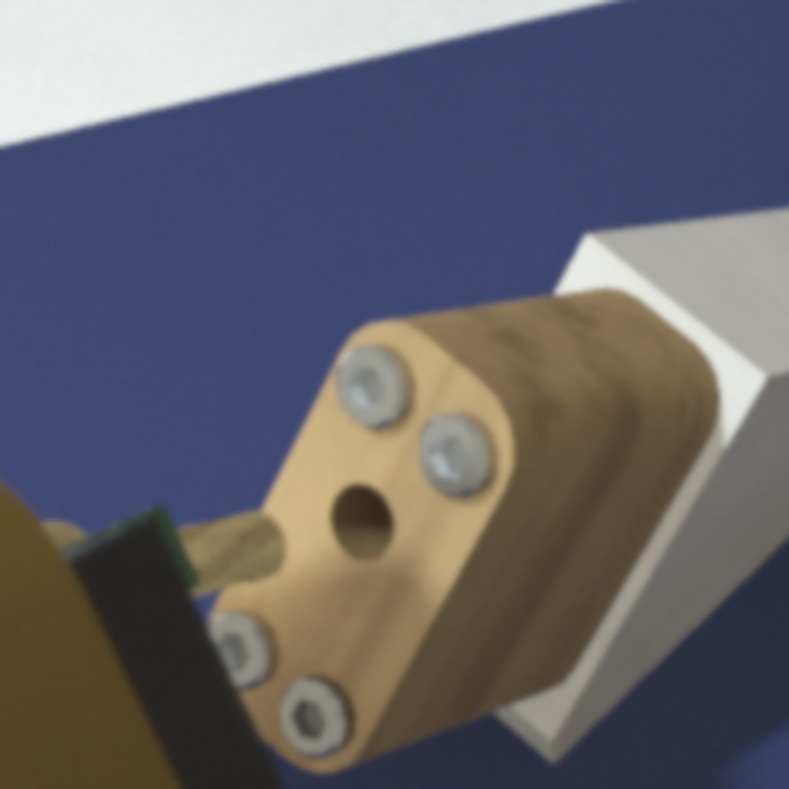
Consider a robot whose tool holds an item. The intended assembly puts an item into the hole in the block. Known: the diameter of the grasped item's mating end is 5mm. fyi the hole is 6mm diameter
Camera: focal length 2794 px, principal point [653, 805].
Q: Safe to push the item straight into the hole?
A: Yes. It's lined up and straight, so slide it straight in.
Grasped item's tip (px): [261, 544]
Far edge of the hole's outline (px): [332, 529]
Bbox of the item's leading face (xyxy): [235, 511, 287, 577]
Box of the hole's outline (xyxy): [330, 483, 394, 561]
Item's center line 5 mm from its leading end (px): [217, 555]
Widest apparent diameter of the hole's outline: 79 px
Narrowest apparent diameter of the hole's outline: 62 px
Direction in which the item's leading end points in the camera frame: [0.51, -0.23, 0.83]
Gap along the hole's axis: 12.5 mm
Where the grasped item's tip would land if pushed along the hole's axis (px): [362, 518]
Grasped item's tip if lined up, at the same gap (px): [260, 548]
